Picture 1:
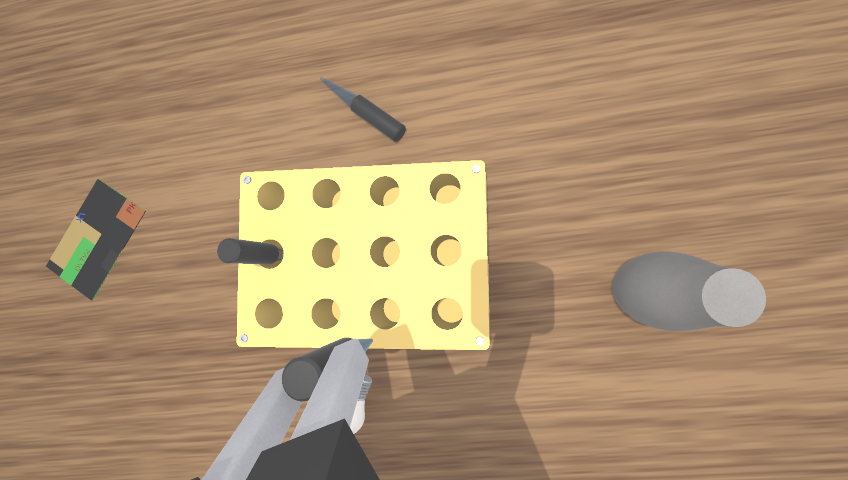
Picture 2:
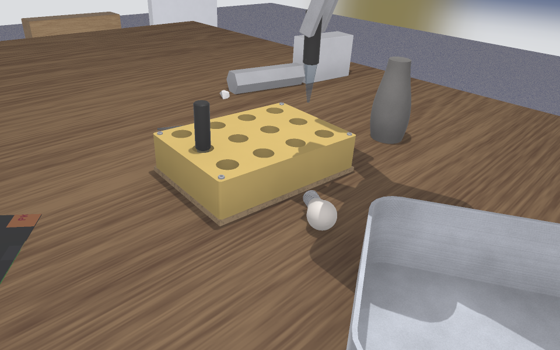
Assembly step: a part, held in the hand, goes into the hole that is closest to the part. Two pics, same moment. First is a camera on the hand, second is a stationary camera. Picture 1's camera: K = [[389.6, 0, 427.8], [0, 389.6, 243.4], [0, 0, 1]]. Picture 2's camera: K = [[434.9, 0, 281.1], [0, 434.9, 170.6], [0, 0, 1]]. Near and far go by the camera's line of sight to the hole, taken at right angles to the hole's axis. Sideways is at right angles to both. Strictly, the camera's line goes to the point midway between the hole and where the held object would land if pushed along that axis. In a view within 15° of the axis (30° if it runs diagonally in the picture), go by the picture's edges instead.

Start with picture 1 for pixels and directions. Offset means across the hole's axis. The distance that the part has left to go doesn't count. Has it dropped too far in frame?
Yes
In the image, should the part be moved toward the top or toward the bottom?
Top
